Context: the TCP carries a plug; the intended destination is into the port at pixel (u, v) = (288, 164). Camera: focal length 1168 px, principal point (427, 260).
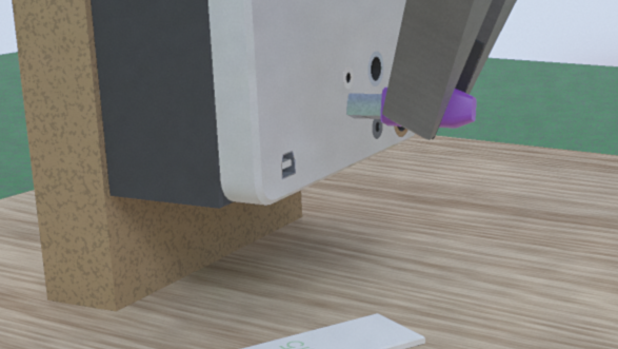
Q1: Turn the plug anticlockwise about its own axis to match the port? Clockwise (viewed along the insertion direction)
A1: Yes
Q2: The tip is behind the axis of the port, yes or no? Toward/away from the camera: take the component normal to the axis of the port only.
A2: No
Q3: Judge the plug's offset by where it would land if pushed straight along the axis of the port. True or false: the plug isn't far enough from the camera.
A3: True
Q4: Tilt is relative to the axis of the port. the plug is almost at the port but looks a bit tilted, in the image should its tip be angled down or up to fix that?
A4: its tip should be angled up.
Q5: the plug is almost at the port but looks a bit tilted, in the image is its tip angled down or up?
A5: its tip is angled down.
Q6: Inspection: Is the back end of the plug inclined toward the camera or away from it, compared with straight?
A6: The back end is inclined 10° away from the camera.
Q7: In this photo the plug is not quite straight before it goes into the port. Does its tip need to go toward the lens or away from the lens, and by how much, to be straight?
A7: Away from the lens, 10°
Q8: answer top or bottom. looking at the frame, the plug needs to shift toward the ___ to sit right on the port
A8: bottom
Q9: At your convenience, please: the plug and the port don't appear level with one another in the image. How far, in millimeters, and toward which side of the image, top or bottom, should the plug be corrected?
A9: Toward the bottom, 22 mm
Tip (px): (350, 105)
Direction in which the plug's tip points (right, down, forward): [-0.97, -0.06, 0.23]
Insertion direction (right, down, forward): [-0.91, -0.11, 0.39]
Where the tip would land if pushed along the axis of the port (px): (277, 100)
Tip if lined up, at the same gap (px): (359, 171)
